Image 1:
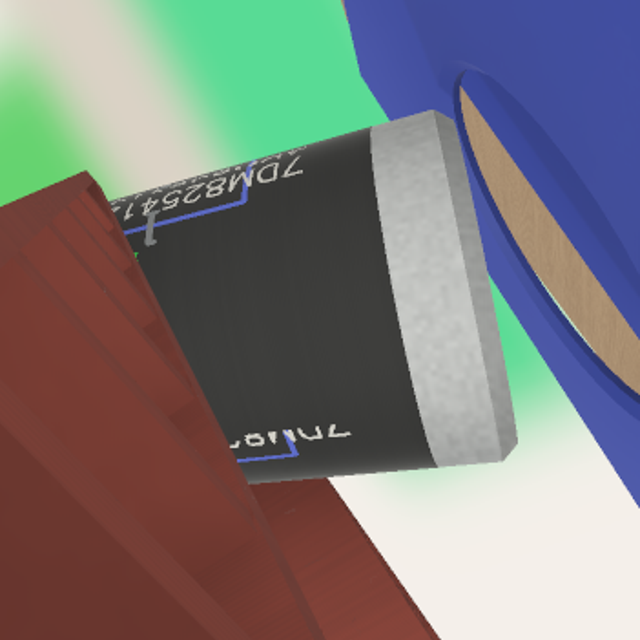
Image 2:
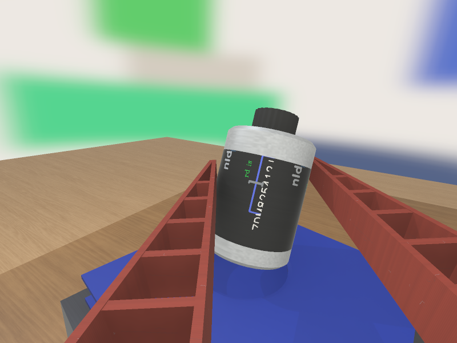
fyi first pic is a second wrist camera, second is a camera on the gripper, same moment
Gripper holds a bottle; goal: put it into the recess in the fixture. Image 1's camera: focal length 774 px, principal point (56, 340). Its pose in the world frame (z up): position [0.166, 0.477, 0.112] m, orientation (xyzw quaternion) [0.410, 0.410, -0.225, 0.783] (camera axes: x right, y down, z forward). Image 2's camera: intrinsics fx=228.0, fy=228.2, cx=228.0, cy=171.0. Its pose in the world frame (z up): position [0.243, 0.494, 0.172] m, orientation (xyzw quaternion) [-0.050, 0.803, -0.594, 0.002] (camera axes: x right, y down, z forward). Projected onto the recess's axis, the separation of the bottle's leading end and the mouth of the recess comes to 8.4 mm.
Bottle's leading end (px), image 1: (484, 281)
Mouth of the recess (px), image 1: (544, 244)
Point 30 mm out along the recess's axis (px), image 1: (326, 349)
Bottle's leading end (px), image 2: (244, 249)
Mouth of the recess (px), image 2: (242, 260)
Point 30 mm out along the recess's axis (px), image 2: (247, 212)
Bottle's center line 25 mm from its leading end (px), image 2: (255, 204)
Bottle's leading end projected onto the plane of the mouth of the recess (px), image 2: (243, 262)
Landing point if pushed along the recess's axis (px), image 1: (550, 249)
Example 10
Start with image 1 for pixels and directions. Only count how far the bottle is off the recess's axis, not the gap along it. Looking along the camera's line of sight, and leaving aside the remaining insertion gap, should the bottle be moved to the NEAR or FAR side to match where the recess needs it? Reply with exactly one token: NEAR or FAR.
FAR
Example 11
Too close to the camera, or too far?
Too close.
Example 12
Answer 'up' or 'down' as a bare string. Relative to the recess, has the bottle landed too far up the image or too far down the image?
down
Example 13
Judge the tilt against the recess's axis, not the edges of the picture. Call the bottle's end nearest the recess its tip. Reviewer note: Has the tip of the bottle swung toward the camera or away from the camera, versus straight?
The tip has swung 7.0° toward the camera.
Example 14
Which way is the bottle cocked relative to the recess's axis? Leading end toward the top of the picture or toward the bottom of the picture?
Down
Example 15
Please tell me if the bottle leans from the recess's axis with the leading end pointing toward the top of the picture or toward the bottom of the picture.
Down
